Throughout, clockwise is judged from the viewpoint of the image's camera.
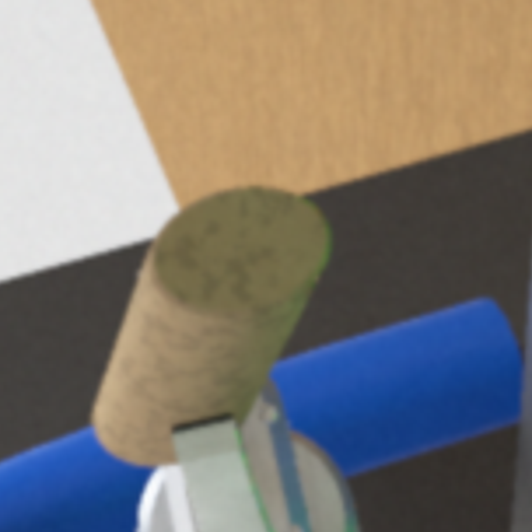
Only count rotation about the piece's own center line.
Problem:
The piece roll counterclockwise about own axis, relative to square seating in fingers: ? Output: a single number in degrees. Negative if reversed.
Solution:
10.4
